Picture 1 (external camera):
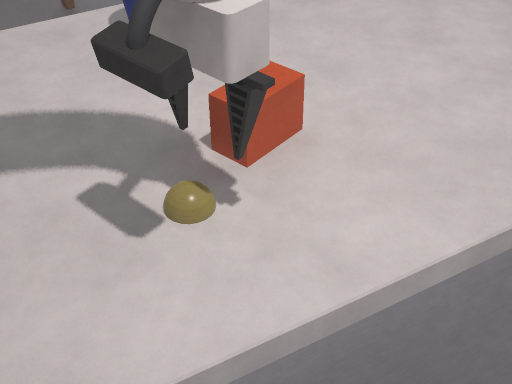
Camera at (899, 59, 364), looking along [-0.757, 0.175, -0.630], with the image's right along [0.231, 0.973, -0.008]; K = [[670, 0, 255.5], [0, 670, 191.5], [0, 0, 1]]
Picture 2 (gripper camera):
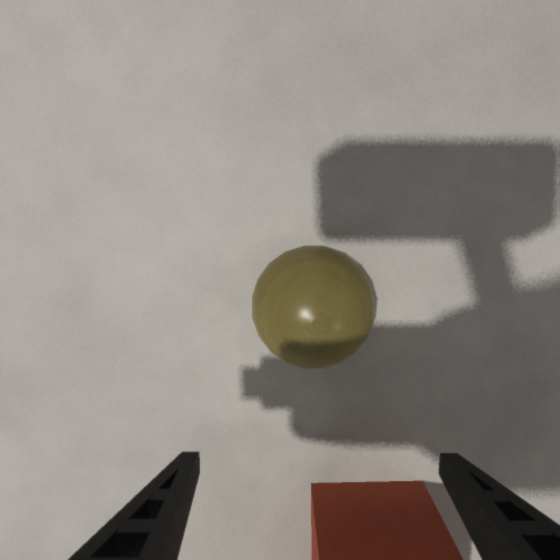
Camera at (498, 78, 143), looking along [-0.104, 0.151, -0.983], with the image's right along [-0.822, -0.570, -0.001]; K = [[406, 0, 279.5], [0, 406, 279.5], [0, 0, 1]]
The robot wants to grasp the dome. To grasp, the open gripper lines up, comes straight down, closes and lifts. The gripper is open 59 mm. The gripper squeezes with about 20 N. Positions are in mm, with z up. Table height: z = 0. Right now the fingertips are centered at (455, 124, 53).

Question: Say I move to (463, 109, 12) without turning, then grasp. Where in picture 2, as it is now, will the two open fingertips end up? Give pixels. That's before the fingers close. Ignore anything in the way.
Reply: (226, 341) and (401, 342)

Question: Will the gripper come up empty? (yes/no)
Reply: yes
